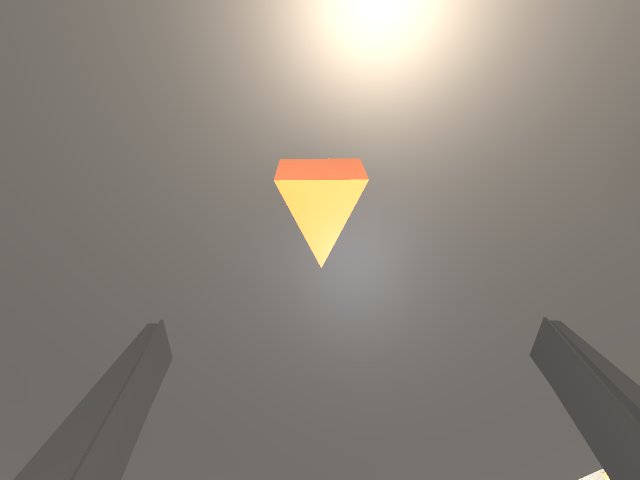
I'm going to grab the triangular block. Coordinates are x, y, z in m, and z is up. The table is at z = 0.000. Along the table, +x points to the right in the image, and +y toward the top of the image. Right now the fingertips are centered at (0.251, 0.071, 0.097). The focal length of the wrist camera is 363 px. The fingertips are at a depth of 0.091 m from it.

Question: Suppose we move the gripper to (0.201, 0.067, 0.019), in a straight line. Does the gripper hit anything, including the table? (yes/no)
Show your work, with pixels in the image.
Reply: Path of the gripper's tip: (353, 337) to (223, 221)
Height above the table: 0.097 m to 0.019 m
After 0.079 m, a finger hits the triangular block at (347, 217).
Answer: yes
